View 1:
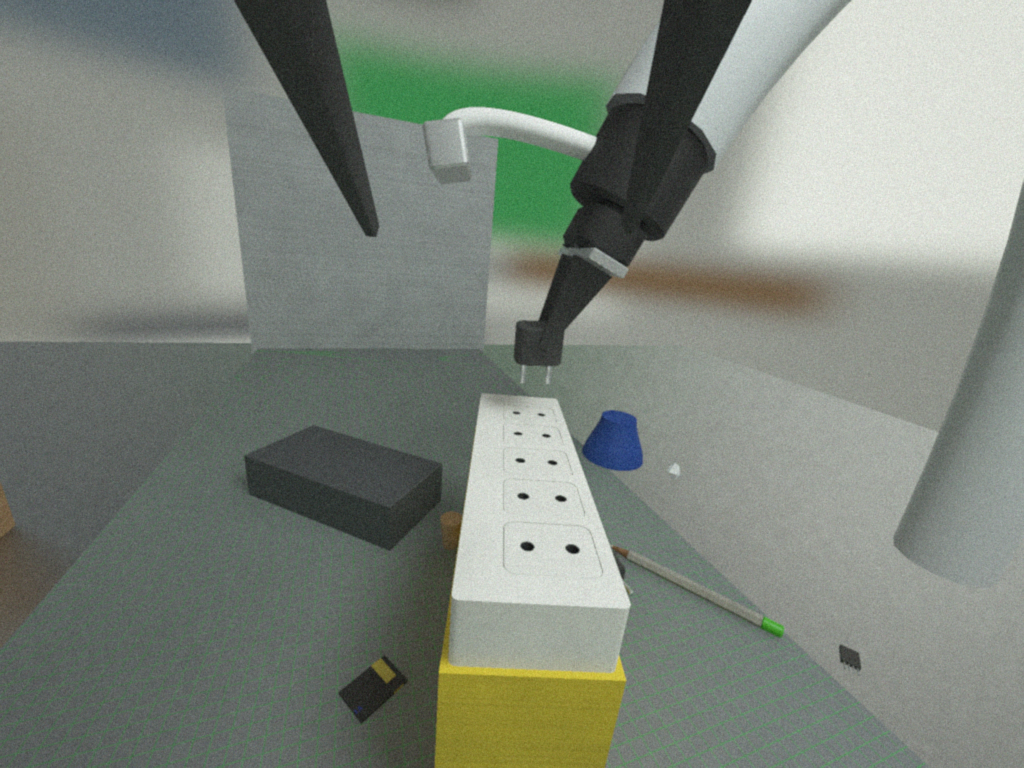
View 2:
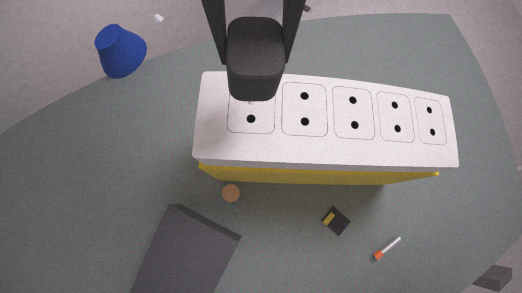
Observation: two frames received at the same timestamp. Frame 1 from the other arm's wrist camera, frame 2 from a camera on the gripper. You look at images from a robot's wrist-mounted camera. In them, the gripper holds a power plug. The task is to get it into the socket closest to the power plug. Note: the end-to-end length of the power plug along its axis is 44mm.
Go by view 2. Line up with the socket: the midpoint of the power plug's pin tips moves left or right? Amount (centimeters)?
0.0 cm
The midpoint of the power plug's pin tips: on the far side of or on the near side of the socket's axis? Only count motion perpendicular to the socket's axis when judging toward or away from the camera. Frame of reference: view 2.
Far side
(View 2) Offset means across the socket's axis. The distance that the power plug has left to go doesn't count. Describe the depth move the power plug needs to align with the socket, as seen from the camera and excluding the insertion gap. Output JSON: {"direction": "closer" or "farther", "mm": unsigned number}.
{"direction": "closer", "mm": 2}
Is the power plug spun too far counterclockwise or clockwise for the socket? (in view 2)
Counterclockwise
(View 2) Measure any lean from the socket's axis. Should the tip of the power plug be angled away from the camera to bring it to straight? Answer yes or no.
no
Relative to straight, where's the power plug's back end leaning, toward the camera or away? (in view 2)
It's leaning toward the camera.
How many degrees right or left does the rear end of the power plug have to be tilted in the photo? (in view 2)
4° left.
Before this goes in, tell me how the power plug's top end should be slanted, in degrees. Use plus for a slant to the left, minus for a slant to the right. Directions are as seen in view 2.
+4°
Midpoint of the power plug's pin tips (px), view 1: [534, 382]
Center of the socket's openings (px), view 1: [528, 413]
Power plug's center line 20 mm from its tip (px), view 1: [537, 357]
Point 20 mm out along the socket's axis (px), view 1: [531, 388]
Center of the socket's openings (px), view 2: [251, 105]
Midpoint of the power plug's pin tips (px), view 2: [251, 86]
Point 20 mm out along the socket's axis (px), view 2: [251, 93]
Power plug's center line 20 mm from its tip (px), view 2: [252, 70]
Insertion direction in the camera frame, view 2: [-0.01, 0.21, 0.98]
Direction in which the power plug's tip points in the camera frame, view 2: [-0.08, 0.18, 0.98]
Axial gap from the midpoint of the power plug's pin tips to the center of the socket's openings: 2.5 cm
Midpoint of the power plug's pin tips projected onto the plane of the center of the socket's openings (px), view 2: [252, 103]
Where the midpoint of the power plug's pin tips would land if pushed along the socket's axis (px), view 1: [531, 414]
